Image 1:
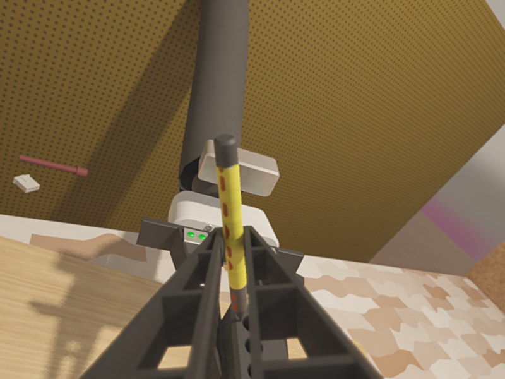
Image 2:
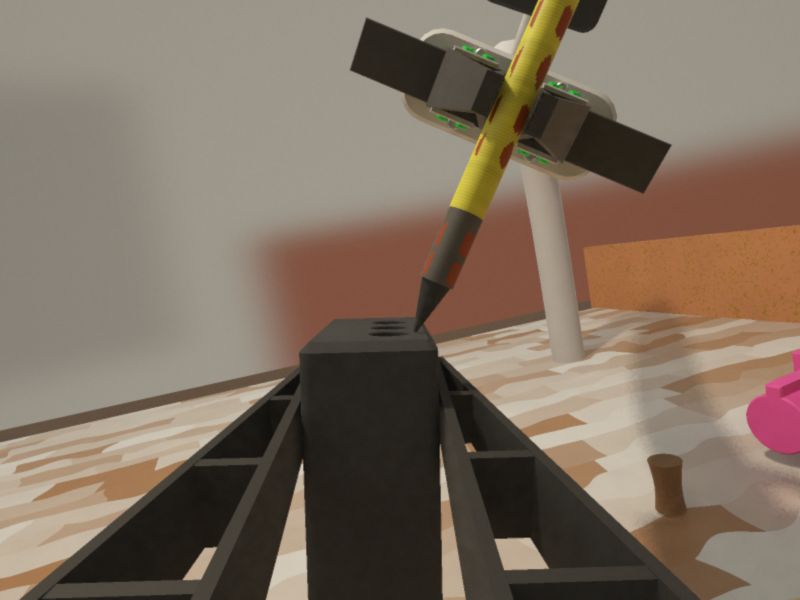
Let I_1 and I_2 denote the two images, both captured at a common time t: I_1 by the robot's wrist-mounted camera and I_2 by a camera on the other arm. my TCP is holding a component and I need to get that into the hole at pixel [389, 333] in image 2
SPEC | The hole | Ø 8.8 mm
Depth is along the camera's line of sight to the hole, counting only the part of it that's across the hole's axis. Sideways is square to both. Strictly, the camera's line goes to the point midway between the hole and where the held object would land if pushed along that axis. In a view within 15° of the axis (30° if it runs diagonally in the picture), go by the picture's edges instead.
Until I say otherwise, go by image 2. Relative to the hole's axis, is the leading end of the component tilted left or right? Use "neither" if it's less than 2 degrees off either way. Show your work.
Leading end at (414, 331)
50 mm back along its center line: (510, 112)
If it were straight, that would be at (409, 93)
The difference has a component of 99.9 px right
At about 4.81 px/mm, that's 99.9 / 4.81 = 20.8 mm
Its back end leans asin(20.8 / 50) = 25° that way, so its leading end points left
Answer: Left

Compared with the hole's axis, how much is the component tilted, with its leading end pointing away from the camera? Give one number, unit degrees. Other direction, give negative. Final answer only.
1
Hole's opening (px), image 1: (250, 323)
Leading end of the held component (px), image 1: (240, 320)
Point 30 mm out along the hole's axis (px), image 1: (276, 283)
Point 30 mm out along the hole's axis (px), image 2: (386, 192)
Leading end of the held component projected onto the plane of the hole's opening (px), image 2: (414, 333)
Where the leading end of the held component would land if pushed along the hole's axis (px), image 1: (240, 321)

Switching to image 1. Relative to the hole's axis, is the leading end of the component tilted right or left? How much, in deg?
21 degrees right
